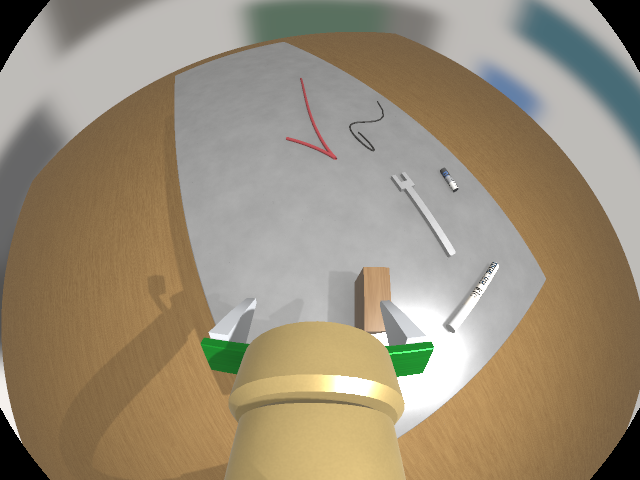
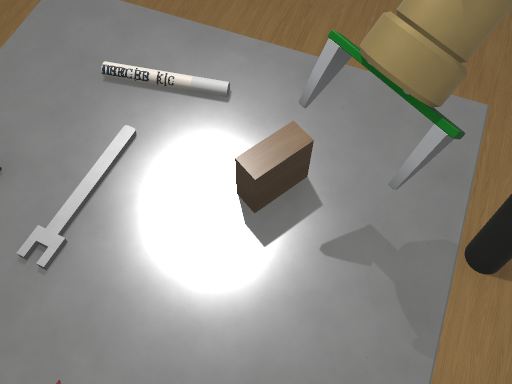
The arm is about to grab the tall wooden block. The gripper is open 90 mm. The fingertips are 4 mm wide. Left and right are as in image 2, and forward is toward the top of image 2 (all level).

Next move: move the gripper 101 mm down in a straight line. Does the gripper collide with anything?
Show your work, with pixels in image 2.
Path of the gripper's tip: (345, 144) to (328, 207)
Height above the table: 122 mm to 22 mm
After 59 mm, a finger hits the tall wooden block at (299, 150).
Answer: Yes.
